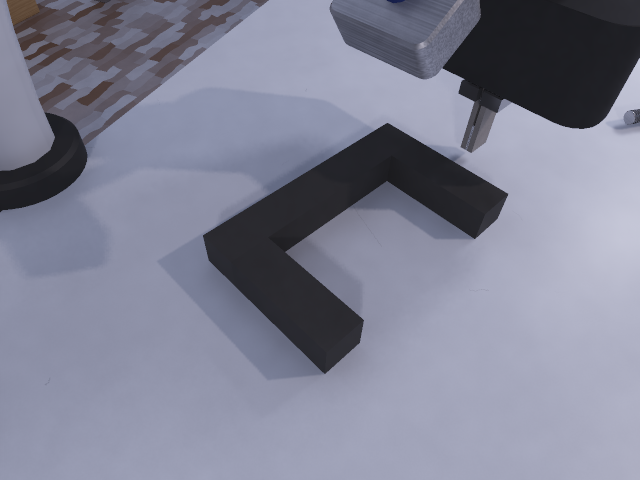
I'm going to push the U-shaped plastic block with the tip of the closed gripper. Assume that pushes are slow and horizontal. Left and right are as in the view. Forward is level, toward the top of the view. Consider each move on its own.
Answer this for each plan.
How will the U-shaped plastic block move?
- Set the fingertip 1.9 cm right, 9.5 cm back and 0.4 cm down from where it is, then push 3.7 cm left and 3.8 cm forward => It slides, and turns counterclockwise by about 10° (seen from above).
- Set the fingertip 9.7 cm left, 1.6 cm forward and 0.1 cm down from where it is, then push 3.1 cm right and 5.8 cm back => It slides, and turns clockwise by about 20° (seen from above).
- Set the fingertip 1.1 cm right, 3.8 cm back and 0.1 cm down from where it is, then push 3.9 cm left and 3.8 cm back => It slides, and turns clockwise by about 10° (seen from above).
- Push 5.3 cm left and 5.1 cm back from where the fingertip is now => It slides along with almost no turn.
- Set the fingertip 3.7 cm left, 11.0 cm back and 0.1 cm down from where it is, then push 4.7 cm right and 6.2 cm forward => It slides, and turns counterclockwise by about 20° (seen from above).
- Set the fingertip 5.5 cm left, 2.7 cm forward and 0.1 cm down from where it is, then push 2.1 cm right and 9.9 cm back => It slides, and turns clockwise by about 20° (seen from above).
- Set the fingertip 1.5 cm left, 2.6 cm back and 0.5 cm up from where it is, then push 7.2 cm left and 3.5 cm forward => It slides, and turns counterclockwise by about 15° (seen from above).
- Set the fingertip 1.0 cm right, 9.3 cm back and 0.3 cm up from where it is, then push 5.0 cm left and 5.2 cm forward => It slides, and turns counterclockwise by about 20° (seen from above).
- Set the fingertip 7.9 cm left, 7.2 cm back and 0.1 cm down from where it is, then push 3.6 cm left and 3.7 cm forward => It slides, and turns counterclockwise by about 10° (seen from above).
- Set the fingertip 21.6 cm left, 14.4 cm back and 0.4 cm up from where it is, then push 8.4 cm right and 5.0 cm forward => It slides along with almost no turn.
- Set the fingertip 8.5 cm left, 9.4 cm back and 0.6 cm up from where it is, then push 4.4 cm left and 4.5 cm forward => It slides along with almost no turn.
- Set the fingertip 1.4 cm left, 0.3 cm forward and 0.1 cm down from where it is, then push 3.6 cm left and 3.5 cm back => It slides along with almost no turn.
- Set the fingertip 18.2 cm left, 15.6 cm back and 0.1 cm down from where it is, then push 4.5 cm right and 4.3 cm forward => It slides along with almost no turn.
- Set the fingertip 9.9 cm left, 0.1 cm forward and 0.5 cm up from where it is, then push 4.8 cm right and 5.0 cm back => It slides, and turns clockwise by about 25° (seen from above).
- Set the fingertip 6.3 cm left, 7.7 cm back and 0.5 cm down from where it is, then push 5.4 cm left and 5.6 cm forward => It slides, and turns counterclockwise by about 20° (seen from above).
